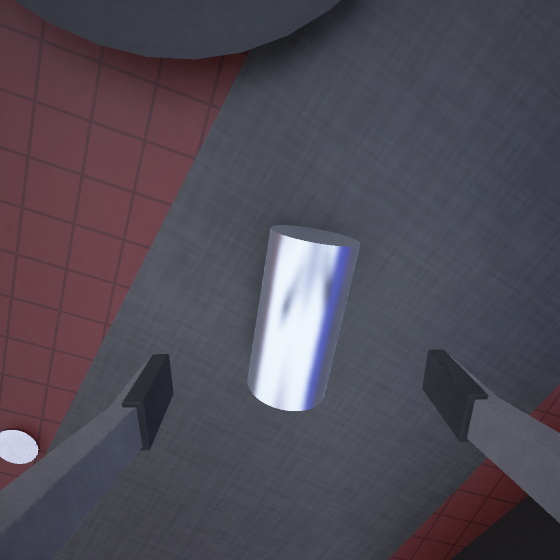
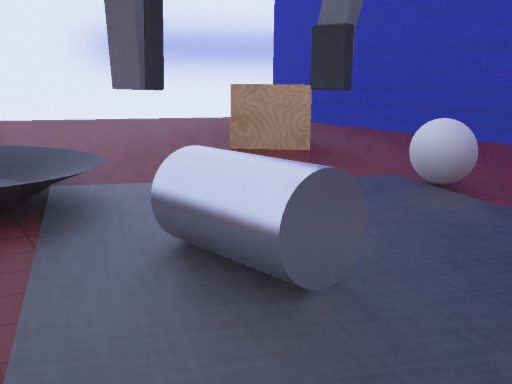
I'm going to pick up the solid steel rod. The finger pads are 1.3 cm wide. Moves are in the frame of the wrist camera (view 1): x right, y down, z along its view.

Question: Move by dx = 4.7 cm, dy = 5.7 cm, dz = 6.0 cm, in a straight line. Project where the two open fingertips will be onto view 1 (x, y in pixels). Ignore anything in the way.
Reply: (299, 452) and (464, 448)

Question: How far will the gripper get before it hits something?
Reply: All the way
